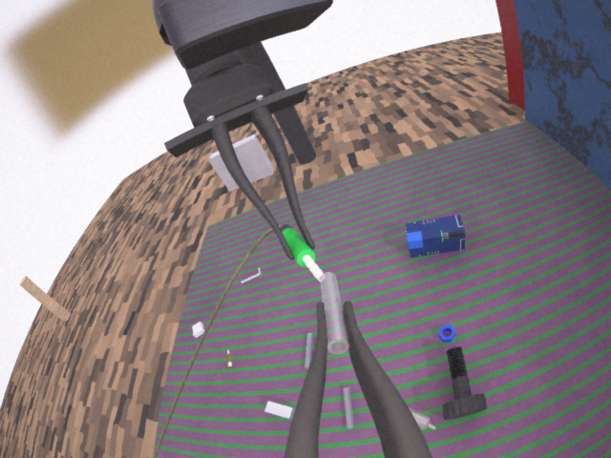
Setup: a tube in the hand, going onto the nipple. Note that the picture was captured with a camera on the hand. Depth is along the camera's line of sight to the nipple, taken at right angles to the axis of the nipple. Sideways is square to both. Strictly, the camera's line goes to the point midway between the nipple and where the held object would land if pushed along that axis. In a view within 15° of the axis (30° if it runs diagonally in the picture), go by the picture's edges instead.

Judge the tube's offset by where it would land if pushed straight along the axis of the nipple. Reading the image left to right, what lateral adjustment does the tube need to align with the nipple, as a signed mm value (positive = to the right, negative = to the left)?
-3 mm
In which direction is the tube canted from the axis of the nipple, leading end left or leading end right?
right
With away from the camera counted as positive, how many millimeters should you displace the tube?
-2 mm
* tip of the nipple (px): (321, 278)
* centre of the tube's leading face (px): (328, 278)
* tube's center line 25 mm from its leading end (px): (332, 305)
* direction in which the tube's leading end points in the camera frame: [-0.01, -0.36, 0.93]
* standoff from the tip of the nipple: 1 mm
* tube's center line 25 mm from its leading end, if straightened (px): (347, 302)
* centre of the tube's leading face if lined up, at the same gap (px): (322, 279)
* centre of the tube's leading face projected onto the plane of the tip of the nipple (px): (327, 277)
